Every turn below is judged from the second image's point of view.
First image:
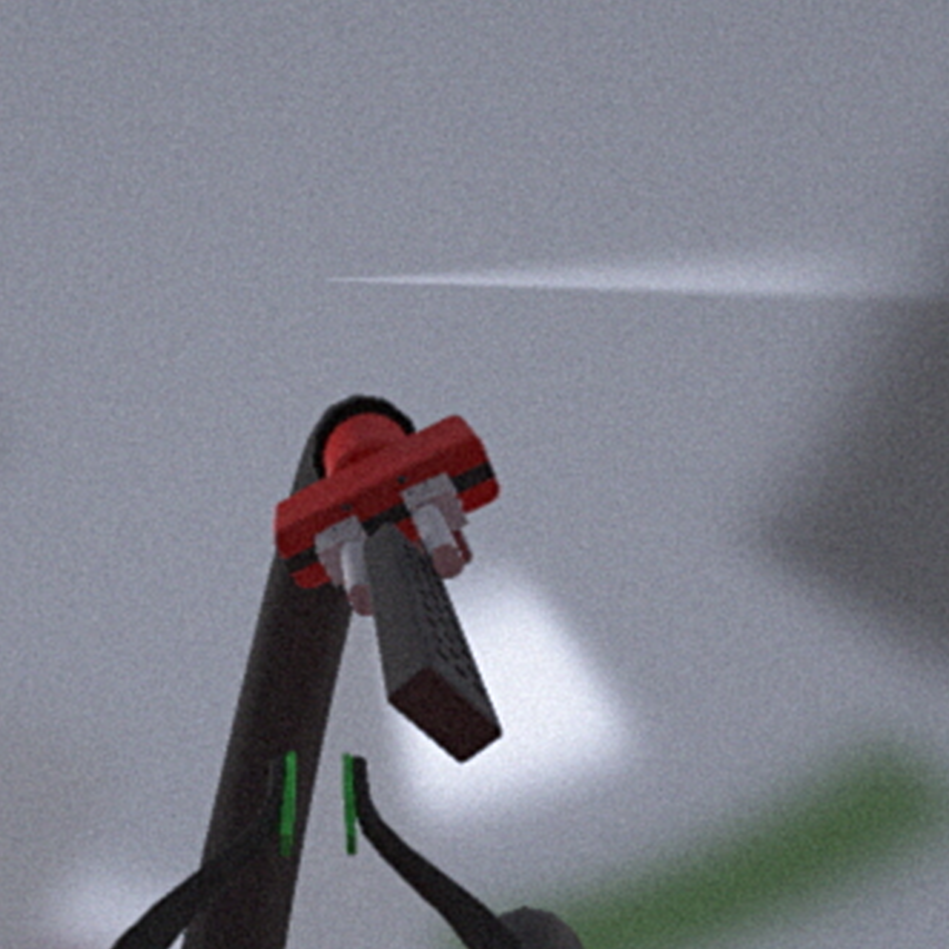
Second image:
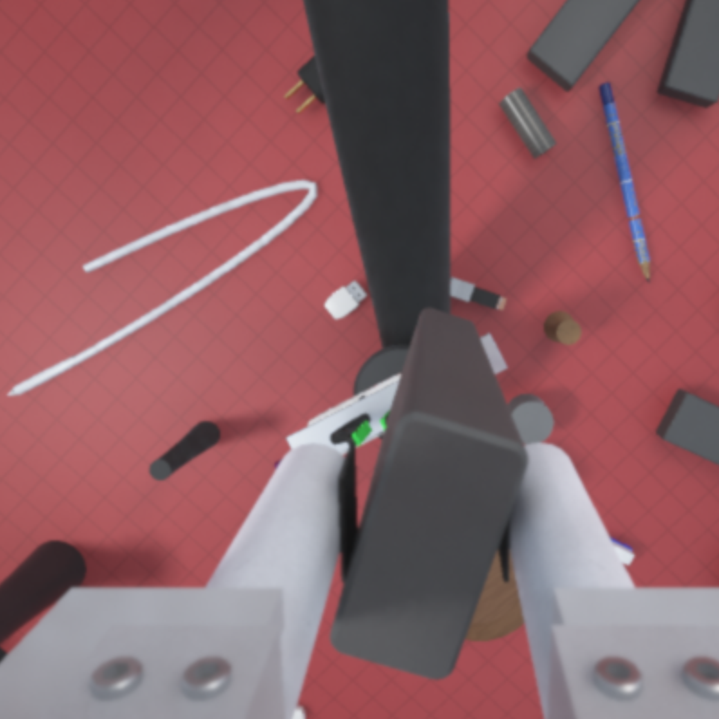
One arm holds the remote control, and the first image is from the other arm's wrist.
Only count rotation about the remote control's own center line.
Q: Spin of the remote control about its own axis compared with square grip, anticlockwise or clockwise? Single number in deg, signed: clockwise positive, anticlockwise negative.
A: 18
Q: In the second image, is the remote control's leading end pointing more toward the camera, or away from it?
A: Away
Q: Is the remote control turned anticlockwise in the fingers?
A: No
